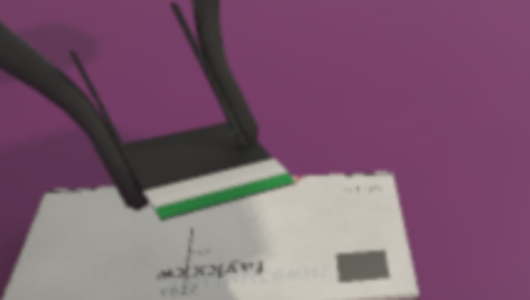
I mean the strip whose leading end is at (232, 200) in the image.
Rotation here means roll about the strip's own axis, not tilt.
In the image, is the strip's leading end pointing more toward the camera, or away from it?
toward
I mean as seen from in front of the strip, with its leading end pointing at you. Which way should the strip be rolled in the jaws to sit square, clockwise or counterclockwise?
counterclockwise
